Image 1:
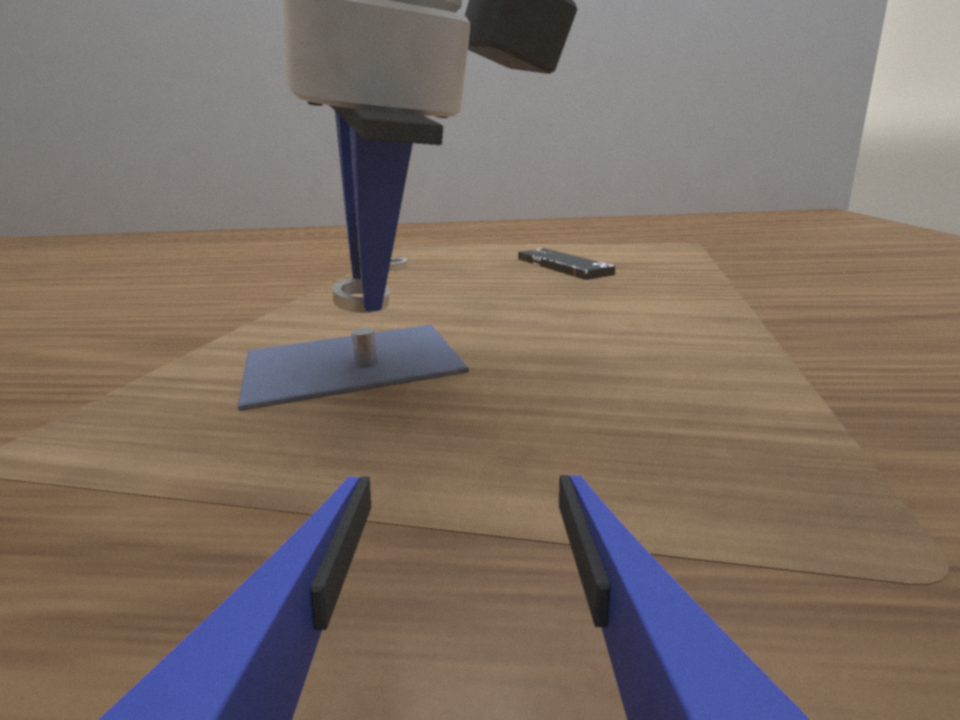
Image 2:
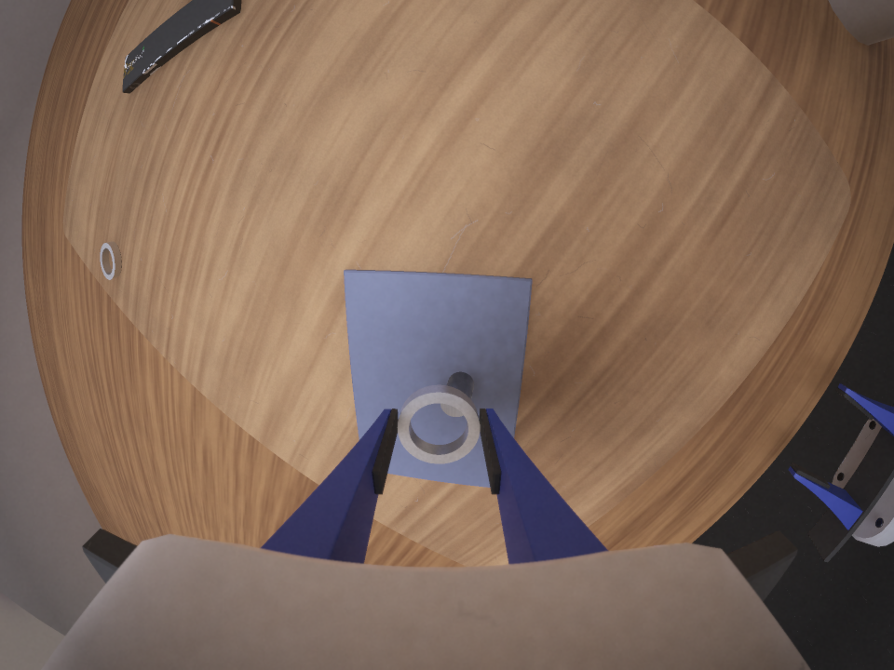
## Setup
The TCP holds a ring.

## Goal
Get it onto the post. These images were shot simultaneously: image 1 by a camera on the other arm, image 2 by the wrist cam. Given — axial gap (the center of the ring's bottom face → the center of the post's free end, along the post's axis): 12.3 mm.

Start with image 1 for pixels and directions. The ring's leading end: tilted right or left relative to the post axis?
left

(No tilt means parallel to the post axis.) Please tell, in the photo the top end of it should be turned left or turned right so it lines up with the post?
left

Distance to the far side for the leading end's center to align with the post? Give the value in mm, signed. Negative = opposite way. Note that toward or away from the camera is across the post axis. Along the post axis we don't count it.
-3.2

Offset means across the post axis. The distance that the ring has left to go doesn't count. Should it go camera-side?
Yes.

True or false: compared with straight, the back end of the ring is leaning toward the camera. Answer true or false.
true
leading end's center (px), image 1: (361,301)
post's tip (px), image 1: (362,331)
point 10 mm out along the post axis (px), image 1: (359,309)
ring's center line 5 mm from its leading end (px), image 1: (361,291)
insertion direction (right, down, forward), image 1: [0.05, 0.93, 0.36]
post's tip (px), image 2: (454,404)
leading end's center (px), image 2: (438,420)
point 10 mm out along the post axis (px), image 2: (449,421)
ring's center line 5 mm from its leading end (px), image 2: (438,428)
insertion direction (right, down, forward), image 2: [0.17, -0.34, 0.92]
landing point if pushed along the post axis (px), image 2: (445,400)
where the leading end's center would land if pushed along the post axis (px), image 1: (364,328)

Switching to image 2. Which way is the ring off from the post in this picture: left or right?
left

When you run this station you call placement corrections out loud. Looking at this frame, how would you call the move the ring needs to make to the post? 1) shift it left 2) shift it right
2
